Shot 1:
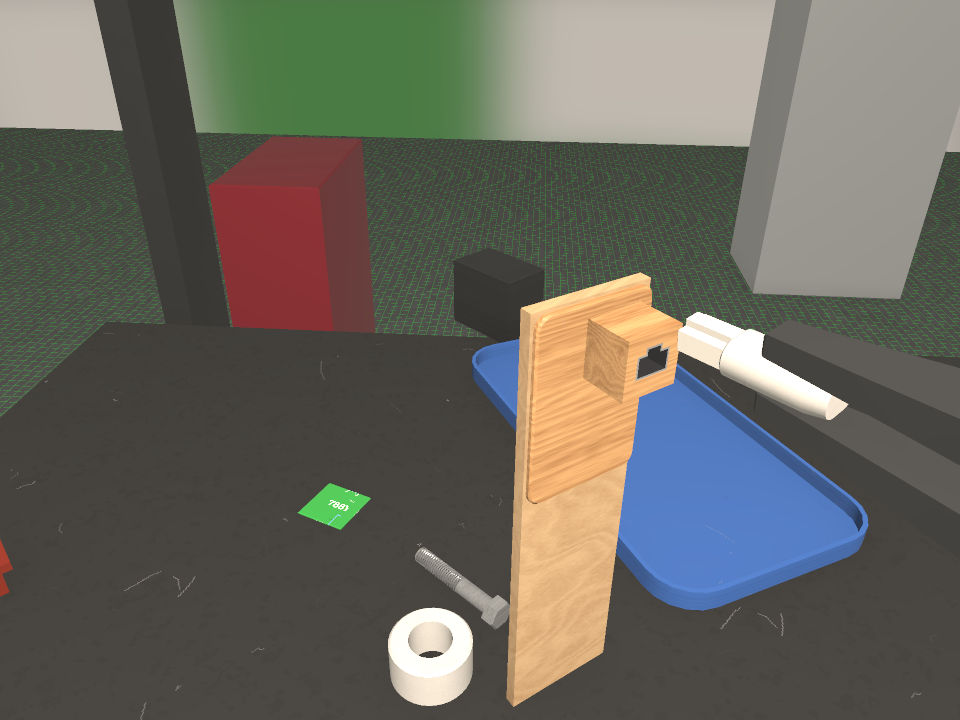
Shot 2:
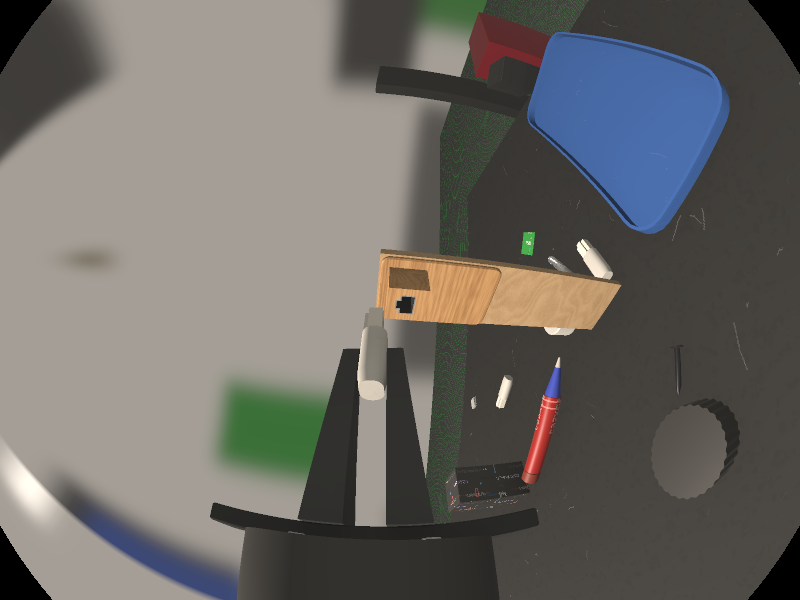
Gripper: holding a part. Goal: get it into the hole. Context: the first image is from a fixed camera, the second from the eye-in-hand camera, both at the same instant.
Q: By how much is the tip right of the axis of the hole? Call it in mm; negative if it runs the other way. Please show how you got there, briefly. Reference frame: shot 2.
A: Tip at [377, 316], hole at [407, 305]
Gap along the axis ≈ 11.1 mm
Pushed straight in, it lands at [377, 301]
Its miss has a component of 29.1 px left
Scale that way ≈ 1.89 px/mm
Offset = 29.1 / 1.89 = 15.4 mm
Answer: -15.4
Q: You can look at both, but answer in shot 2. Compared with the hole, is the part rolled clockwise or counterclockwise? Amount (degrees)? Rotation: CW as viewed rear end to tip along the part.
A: counterclockwise, 7 deg
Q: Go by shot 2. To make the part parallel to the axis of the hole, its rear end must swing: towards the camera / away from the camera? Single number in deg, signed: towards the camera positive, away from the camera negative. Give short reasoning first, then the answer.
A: If it were straight, the part would be seen about 45° from end-on
It's seen about 40° from end-on
Its rear end leans 45 - 40 = 5° towards the camera, so its tip points away from the camera
Answer: -5
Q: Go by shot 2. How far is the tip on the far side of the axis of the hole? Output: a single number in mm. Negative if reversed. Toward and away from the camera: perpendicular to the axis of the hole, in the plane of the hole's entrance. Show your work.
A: Shot 2: tip at [377, 316], hole at [407, 305]
Shot 1: tip at [690, 331], hole at [652, 363]
Let g be the gap along the axis, d the offset away from shot 2's camera, and s the offset to the right in shot 2
s ≈ -15.3 mm
In shot 2 it looks 4.8 mm out along the axis: 0.68 g + 0.73 d + 0.05 s = 4.8
In shot 1 it looks 4.2 mm out along the axis: 0.82 g - 0.43 d + 0.39 s = 4.2
Solving: g = 11.0 mm, d = -2.6 mm
Answer: -2.6
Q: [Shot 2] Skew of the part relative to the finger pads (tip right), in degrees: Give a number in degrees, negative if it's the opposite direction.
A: 1
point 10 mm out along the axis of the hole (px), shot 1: [677, 378]
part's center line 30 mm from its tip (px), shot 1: [786, 373]
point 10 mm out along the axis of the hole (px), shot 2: [407, 318]
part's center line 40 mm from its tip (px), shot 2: [372, 380]
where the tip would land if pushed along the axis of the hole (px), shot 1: [661, 316]
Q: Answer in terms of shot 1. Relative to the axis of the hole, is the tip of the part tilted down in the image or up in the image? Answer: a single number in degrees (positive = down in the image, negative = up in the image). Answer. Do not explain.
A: 3
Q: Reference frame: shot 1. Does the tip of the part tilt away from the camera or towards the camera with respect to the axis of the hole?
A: towards
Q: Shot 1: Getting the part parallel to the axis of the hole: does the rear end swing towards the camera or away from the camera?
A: towards
